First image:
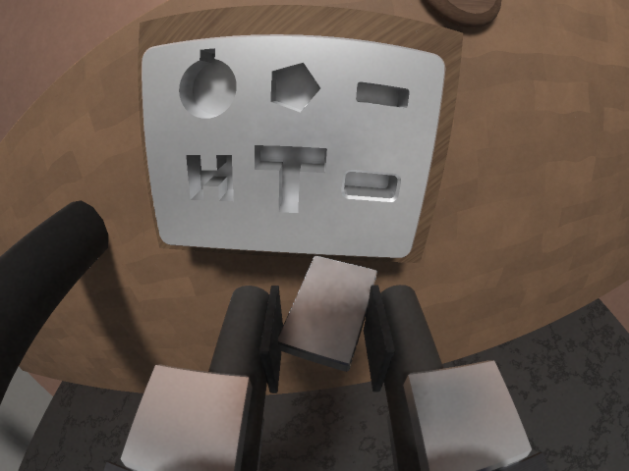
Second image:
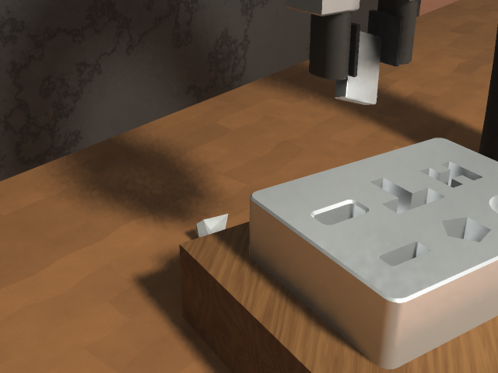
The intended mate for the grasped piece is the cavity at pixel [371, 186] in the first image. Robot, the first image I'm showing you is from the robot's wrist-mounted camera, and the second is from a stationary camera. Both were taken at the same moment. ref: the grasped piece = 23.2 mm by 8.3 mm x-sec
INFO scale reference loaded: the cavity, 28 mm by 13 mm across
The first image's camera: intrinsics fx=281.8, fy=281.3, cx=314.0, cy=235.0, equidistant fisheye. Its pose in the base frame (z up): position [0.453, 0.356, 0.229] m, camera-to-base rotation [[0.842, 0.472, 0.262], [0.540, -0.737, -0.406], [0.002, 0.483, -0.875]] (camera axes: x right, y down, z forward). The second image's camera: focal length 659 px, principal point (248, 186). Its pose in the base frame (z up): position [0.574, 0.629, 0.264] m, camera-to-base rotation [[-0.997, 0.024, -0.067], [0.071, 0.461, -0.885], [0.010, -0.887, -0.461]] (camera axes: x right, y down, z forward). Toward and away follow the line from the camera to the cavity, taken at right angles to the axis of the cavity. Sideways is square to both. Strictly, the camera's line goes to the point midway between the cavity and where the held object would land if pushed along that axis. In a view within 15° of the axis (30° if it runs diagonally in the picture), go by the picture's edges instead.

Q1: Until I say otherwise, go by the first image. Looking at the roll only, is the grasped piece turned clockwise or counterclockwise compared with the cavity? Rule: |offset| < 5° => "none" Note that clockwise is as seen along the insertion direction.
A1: none
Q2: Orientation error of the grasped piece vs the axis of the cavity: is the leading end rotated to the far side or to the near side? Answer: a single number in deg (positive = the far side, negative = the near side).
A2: -11
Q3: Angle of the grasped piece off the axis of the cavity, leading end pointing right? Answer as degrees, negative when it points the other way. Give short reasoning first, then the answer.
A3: Leading end at (345, 268)
30 mm back along its center line: (318, 342)
If it were straight, that would be at (354, 330)
The difference has a component of 42.9 px left
At about 3.32 px/mm, that's 42.9 / 3.32 = 12.9 mm
Its back end leans asin(12.9 / 30) = 25° that way, so its leading end points right
Answer: +25
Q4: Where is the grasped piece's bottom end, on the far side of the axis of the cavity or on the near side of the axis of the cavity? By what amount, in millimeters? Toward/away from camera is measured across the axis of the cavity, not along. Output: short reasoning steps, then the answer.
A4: The first image: leading end at (345, 268), cavity at (371, 186)
The second image: leading end at (355, 101), cavity at (340, 211)
Let g be the gap along the axis, d the offset away from the first image's camera, and s the offset to the right in the first image
s ≈ -21.9 mm
In the first image it looks 21.2 mm out along the axis: 0.37 g + 0.91 d + 0.18 s = 21.2
In the second image it looks 57.6 mm out along the axis: 0.87 g + 0.19 d - 0.45 s = 57.6
Solving: g = 53.6 mm, d = 5.8 mm
Answer: Far side, 5.8 mm
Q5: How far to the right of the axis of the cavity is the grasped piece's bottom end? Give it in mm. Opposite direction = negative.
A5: -21.9
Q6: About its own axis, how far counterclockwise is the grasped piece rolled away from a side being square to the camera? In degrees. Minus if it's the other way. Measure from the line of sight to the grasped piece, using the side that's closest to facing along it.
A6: +9
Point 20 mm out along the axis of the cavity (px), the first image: (379, 200)
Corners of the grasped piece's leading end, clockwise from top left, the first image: (316, 255), (376, 270), (373, 281), (317, 267)
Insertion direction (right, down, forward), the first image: [0.00, -0.48, 0.88]
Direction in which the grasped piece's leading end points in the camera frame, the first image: [0.34, -0.71, 0.62]
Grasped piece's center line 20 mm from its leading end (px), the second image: (358, 63)
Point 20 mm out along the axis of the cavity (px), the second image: (343, 178)
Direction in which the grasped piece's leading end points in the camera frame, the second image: [-0.09, 1.00, 0.00]
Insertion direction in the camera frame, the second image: [-0.01, 0.89, 0.46]
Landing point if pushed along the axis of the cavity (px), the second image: (347, 192)
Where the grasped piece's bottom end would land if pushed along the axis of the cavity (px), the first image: (335, 209)
